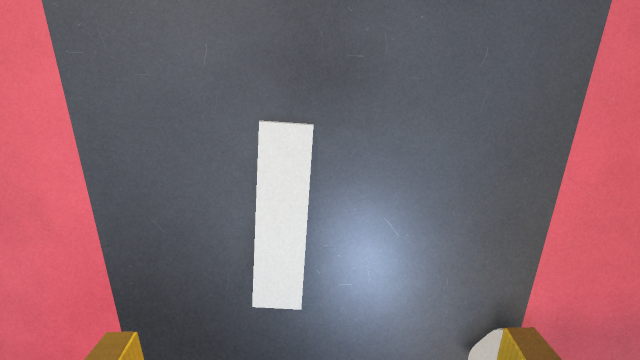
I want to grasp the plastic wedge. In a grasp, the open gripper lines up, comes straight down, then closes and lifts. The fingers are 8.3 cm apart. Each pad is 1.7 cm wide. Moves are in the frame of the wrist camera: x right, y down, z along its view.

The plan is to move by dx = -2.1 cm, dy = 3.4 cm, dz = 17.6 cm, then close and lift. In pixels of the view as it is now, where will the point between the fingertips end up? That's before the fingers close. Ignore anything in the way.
(290, 289)

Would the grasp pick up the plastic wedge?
Yes.
